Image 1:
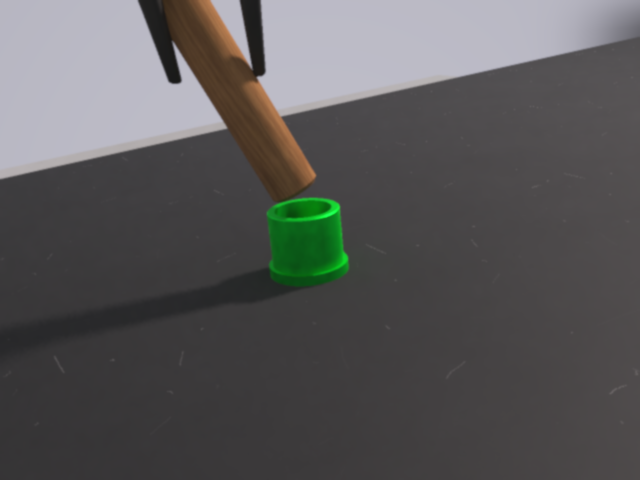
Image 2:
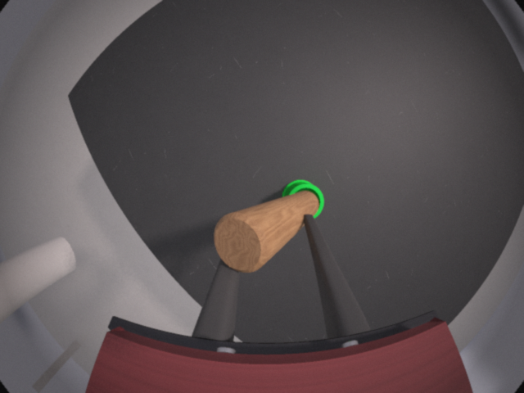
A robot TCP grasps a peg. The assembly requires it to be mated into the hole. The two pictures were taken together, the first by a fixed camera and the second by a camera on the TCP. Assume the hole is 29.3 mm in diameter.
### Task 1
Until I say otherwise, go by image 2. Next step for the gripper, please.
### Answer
Tilt the peg's back end 25° right, pivoting on its tip. Move the peg 2 mm right. Then guide it straight in.
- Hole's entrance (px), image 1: (302, 208)
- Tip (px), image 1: (296, 191)
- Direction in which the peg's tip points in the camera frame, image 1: [0.51, 0.82, 0.27]
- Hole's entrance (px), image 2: (306, 202)
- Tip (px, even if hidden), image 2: (305, 204)
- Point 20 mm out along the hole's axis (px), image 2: (310, 206)
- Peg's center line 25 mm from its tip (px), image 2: (298, 208)
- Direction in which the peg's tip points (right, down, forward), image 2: [0.43, -0.10, 0.90]
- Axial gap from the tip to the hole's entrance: 10 mm
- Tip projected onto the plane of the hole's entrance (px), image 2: (303, 202)
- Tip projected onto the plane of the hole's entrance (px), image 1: (298, 209)
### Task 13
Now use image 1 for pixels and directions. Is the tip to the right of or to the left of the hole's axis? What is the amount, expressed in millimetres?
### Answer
2 mm left
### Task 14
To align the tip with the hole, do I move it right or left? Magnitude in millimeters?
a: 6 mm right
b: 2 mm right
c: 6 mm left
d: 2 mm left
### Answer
b
